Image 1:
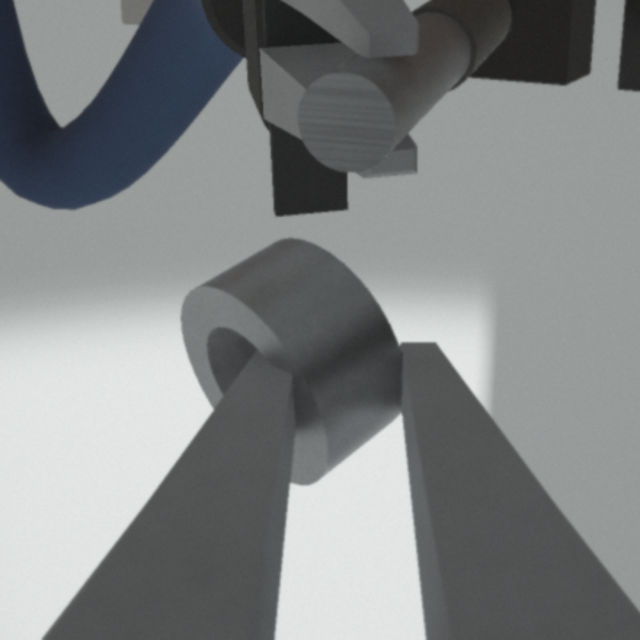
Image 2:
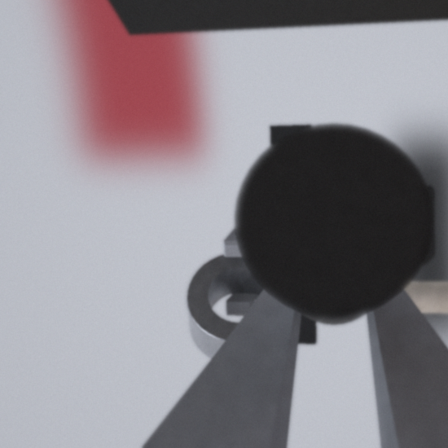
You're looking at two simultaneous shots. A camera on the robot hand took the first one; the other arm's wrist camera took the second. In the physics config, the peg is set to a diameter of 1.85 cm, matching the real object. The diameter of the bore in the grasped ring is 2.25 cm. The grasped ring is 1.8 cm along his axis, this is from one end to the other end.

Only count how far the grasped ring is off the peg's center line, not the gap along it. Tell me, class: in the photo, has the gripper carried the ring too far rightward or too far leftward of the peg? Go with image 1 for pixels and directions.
It has carried it too far rightward.

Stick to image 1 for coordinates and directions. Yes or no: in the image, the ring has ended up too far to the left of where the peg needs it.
No

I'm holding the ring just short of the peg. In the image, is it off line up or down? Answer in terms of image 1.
down

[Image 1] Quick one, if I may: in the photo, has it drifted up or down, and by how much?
Down, 33.2 mm

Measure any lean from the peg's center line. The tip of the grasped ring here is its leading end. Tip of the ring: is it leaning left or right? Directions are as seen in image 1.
Right.

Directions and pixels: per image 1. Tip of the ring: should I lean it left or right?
Left.

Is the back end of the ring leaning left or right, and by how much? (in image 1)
Left, 26.6°

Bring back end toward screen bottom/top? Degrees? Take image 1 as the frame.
Toward screen top, 10.0°

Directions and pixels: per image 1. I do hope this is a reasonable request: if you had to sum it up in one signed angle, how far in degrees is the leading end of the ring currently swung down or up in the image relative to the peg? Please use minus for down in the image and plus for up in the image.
+10.0°
